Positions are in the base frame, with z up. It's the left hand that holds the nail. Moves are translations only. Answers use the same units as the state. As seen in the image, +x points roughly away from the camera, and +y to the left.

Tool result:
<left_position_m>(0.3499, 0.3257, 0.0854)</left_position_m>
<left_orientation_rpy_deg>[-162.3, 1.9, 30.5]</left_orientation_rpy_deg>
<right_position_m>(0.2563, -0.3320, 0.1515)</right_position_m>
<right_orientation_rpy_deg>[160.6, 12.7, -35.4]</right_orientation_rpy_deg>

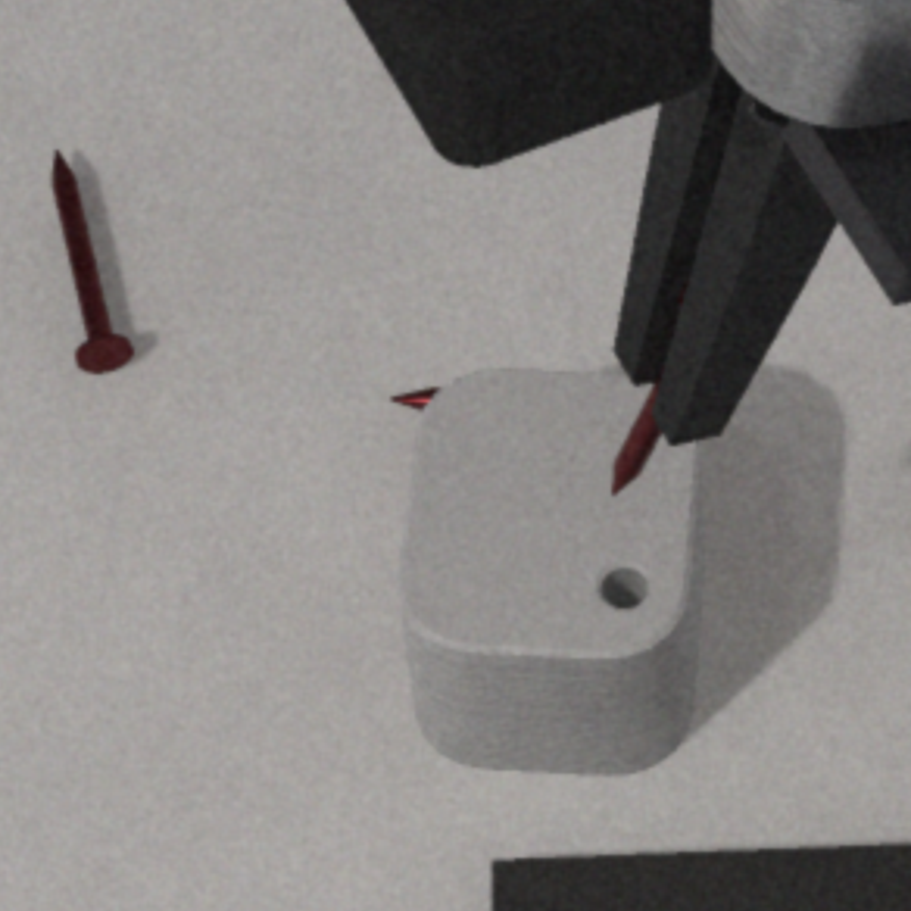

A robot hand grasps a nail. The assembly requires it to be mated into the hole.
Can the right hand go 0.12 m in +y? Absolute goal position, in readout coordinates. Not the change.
(0.2563, -0.2120, 0.1515)
